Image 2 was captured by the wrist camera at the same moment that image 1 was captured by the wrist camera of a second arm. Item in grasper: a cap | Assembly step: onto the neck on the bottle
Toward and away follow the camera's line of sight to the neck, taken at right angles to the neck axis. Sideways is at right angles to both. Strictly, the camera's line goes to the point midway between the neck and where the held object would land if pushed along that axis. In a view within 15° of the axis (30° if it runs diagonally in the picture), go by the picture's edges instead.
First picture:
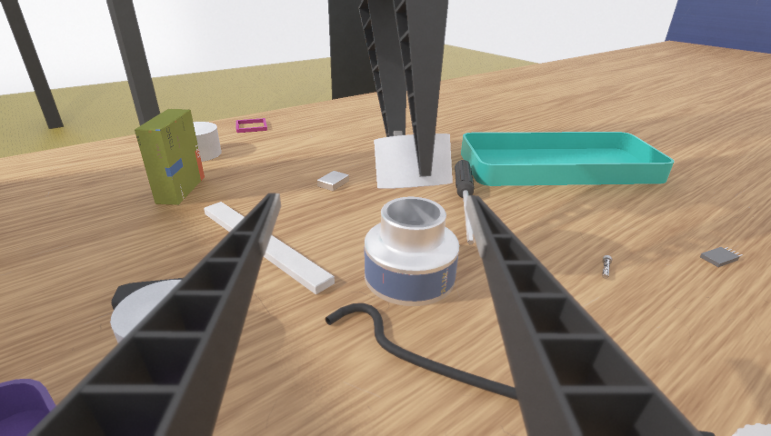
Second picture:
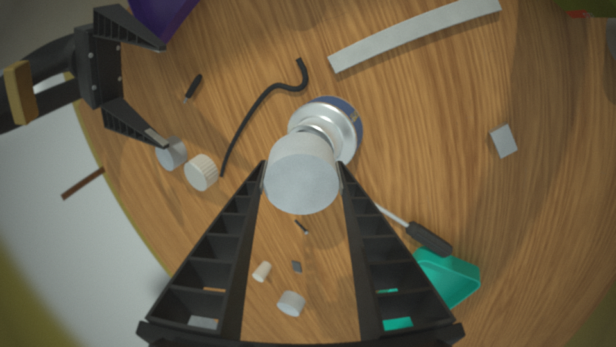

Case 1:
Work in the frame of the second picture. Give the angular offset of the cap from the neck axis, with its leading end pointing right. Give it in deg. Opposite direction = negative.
-21
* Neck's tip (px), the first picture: (413, 211)
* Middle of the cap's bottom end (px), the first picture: (414, 185)
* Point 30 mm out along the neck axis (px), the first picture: (416, 166)
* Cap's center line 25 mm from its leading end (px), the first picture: (412, 143)
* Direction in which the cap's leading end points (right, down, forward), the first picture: [0.07, 0.99, 0.11]
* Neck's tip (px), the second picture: (308, 150)
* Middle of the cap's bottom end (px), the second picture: (301, 161)
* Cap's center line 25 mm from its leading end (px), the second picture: (301, 183)
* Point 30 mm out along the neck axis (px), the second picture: (290, 169)
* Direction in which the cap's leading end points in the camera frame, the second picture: [-0.02, -0.56, 0.83]
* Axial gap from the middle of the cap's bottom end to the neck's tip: 17 mm
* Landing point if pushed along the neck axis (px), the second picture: (311, 151)
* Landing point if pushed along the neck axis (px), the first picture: (413, 209)
